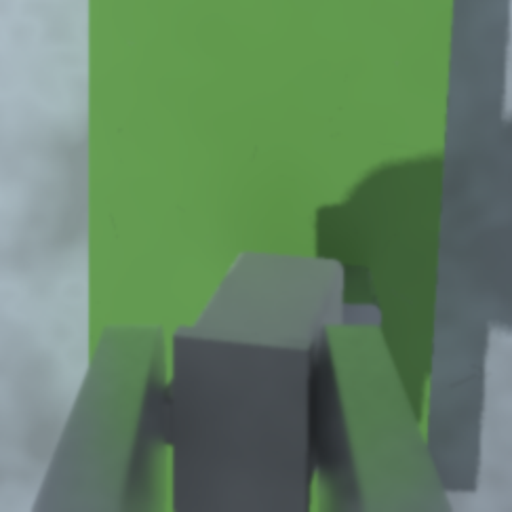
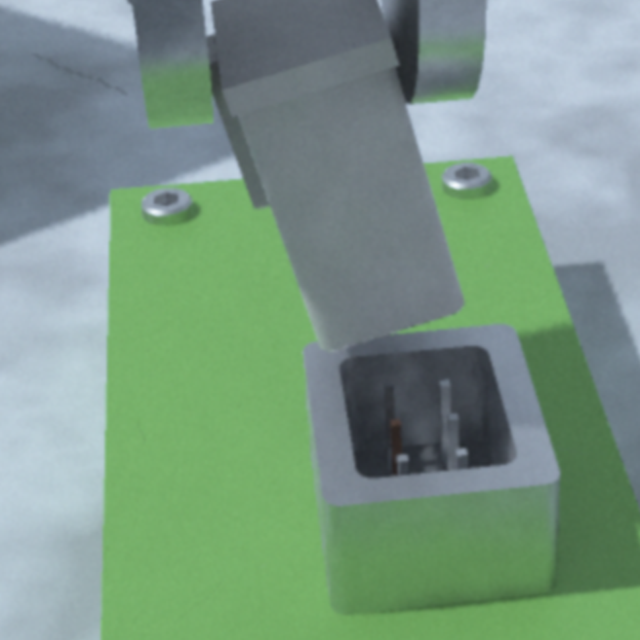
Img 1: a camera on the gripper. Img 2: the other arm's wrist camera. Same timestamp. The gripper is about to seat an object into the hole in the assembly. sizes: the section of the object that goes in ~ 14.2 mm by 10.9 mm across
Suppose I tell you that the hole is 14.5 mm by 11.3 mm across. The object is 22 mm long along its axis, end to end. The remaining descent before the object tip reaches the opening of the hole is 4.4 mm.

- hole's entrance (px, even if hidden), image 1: (301, 388)
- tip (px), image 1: (289, 321)
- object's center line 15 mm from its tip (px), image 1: (257, 391)
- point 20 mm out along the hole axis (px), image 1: (313, 505)
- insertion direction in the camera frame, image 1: [0.00, -0.18, 0.98]
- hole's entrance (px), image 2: (425, 408)
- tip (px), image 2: (382, 285)
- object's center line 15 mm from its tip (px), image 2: (325, 110)
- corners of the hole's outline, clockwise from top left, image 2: (337, 358), (486, 344), (520, 463), (357, 480)
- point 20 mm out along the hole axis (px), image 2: (418, 163)
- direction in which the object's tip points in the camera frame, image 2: [0.25, 0.81, 0.54]
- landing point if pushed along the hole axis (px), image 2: (384, 334)
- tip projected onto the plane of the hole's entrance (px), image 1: (287, 301)
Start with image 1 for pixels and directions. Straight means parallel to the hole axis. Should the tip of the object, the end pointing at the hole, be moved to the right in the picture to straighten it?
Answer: No
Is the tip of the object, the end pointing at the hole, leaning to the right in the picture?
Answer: Yes
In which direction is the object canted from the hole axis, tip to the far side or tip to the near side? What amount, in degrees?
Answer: 4° to the far side
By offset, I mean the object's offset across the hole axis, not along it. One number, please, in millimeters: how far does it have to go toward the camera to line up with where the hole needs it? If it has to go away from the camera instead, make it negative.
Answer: -10.0 mm
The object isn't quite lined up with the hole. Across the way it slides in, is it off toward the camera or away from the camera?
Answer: toward
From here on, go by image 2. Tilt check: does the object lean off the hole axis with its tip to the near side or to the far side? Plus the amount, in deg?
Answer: 1° to the near side
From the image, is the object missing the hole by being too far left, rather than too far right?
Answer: Yes
